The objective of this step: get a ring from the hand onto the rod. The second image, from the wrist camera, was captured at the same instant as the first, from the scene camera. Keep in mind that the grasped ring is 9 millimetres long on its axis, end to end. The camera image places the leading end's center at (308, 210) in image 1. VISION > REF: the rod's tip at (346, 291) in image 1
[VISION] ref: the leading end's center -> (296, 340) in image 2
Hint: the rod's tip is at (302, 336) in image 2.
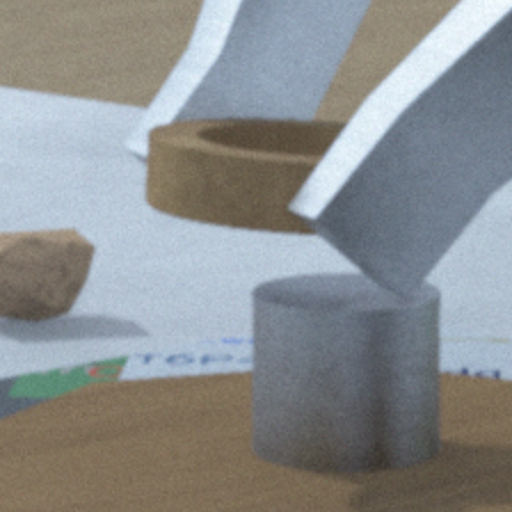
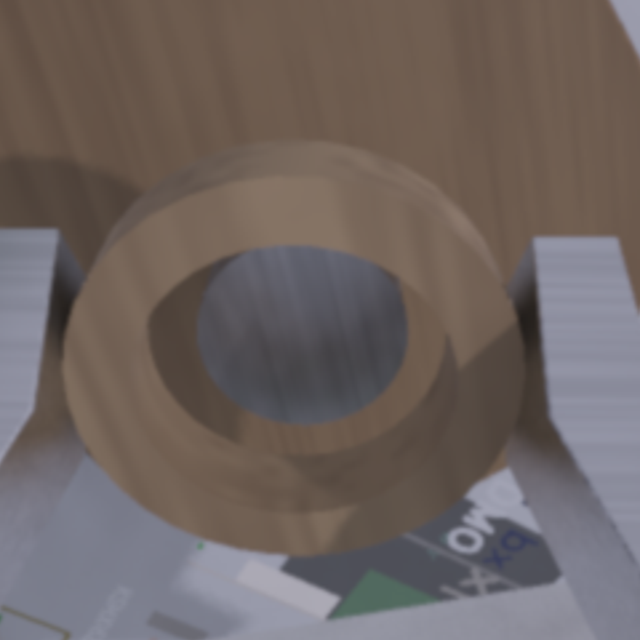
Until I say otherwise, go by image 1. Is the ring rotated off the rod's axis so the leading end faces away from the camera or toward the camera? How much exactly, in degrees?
toward, 2°

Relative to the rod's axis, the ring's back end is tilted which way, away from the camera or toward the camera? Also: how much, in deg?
away, 2°

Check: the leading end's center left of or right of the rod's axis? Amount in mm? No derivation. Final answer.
left, 4.8 mm

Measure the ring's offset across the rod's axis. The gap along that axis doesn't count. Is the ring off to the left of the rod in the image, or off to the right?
It's off to the left.

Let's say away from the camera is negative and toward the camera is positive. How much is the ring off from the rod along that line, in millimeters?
+2.8 mm

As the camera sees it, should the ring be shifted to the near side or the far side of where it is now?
the far side

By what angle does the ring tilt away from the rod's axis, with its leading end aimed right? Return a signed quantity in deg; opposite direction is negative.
-3

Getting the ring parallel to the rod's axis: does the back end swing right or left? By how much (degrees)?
left, 3°

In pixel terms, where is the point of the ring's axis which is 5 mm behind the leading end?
(311, 170)

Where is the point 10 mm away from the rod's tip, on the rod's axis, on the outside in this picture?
(346, 214)

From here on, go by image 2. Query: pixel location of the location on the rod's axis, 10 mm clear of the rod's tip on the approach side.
(300, 382)

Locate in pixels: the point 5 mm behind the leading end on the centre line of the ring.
(295, 368)

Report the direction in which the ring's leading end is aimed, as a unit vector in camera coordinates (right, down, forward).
[0.00, -0.52, 0.86]

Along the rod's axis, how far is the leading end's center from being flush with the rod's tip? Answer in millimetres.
11.0 mm

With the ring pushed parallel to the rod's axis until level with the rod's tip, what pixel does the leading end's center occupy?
(299, 292)

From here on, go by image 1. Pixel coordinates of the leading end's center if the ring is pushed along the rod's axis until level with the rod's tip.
(308, 296)

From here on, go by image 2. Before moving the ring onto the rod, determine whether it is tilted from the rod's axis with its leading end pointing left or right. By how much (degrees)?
0°
